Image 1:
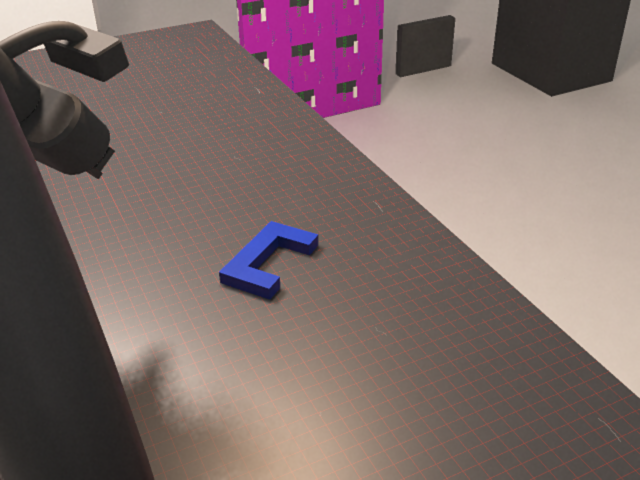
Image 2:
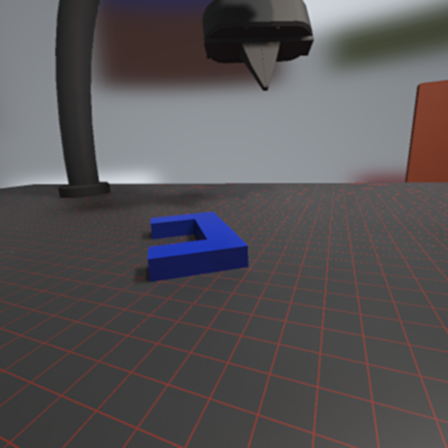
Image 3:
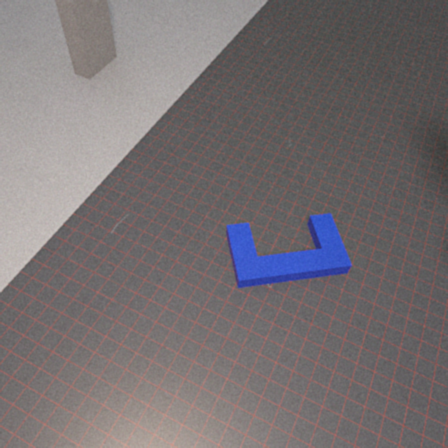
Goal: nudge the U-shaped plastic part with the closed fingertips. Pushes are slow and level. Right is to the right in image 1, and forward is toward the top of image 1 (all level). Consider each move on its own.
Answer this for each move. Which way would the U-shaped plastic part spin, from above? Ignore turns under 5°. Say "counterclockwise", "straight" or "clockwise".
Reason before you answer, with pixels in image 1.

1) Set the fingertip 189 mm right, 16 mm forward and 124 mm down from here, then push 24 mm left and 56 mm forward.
Center of mass: (265, 256)
Path: (320, 275) to (297, 242)
Looking along the push, its line passes 40 mm right of the center of mass.
Pushing on the right turns it counterclockwise.
Answer: counterclockwise

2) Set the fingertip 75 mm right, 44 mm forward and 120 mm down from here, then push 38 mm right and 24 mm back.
Center of mass: (265, 256)
Path: (207, 256) to (243, 270)
Looking along the push, its line passes 32 mm right of the center of mass.
Pushing on the right turns it counterclockwise.
Answer: counterclockwise

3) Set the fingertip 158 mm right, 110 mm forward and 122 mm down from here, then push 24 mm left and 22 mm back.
Center of mass: (265, 256)
Path: (292, 220) to (269, 232)
Looking along the push, its line passes 30 mm right of the center of mass.
Pushing on the right turns it counterclockwise.
Answer: counterclockwise
